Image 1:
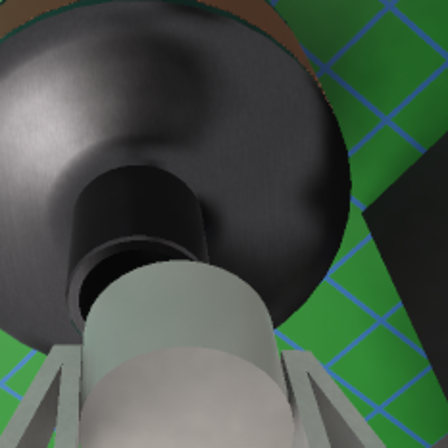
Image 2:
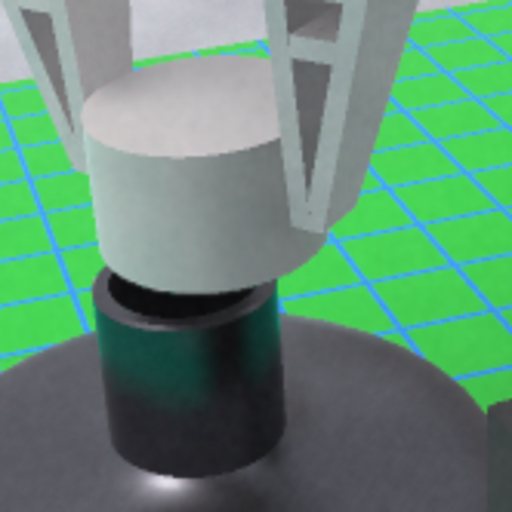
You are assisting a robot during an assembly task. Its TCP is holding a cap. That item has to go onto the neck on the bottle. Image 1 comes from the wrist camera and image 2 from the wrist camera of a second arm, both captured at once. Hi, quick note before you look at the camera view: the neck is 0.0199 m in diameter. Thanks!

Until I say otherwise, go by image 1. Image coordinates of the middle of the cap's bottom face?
[178, 337]
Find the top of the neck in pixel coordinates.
[139, 301]
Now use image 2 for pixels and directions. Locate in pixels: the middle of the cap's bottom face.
[214, 234]
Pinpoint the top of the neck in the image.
[183, 278]
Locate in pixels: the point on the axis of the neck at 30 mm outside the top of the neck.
[158, 15]
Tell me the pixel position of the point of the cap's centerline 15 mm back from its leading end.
[200, 103]
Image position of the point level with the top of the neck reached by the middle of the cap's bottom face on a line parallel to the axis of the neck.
[218, 290]
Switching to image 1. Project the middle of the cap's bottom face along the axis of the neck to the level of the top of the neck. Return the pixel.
[175, 303]
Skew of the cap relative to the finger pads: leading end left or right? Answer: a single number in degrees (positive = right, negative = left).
0
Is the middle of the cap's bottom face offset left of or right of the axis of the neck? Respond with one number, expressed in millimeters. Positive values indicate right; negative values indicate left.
4.7
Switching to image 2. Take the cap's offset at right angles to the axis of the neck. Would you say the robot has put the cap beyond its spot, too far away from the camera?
No
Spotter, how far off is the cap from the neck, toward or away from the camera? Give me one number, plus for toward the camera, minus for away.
+3.1 mm
